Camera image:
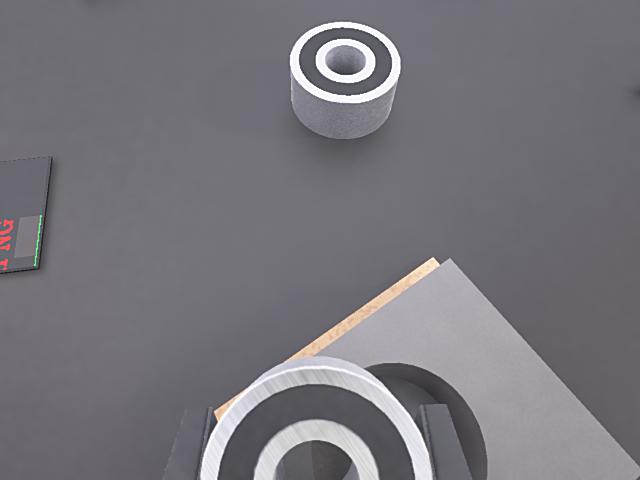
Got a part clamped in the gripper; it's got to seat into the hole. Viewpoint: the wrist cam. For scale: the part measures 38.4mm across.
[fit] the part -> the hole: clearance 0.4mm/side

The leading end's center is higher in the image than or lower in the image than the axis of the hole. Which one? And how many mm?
0 mm
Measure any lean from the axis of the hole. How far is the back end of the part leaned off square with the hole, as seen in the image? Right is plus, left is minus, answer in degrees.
-1.8°
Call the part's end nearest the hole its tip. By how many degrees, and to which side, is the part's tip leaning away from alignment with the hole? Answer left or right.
1.8 degrees, right
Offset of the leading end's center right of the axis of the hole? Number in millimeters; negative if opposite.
-18
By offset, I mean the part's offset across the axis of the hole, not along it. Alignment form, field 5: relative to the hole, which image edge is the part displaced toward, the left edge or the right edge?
Left edge
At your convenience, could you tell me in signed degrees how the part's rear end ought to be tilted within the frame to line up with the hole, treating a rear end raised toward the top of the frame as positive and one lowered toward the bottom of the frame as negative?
+16.9°
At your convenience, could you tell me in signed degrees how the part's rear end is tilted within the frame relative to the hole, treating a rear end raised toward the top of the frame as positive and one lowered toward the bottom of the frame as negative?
-16.9°
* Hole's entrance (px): (399, 451)
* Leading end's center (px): (317, 452)
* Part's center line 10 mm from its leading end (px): (316, 468)
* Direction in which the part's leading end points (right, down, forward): [0.01, 0.15, 0.99]
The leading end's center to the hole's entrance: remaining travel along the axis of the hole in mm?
Can't tell exactly when looking along the axis: probably 5 to 18 mm. A side view would settle it.
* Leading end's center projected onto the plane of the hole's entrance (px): (316, 453)
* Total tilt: 17.0 degrees
